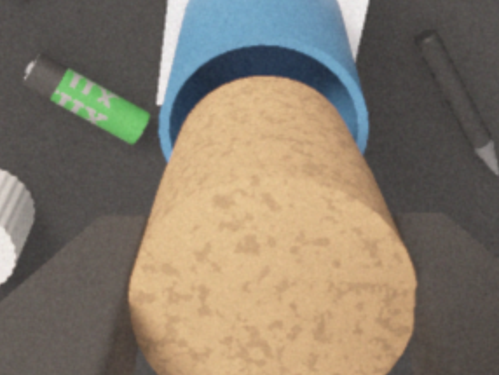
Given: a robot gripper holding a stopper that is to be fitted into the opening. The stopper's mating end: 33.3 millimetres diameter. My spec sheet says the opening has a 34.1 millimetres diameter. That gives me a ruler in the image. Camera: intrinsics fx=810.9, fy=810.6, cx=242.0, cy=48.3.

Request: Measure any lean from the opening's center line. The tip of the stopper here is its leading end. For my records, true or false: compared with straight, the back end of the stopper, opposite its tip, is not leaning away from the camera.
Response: True
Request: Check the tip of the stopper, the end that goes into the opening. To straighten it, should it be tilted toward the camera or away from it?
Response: Toward the camera
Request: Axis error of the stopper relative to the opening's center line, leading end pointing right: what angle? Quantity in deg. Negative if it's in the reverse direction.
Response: -1
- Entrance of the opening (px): x=263, y=131
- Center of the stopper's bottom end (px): x=264, y=158
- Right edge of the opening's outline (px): x=358, y=130
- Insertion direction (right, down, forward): [0.02, -0.41, 0.91]
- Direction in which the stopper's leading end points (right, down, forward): [0.00, -0.32, 0.95]
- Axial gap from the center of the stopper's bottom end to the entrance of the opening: 9.5 mm
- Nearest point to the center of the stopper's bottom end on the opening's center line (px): x=263, y=159
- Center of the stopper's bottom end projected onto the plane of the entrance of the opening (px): x=264, y=130
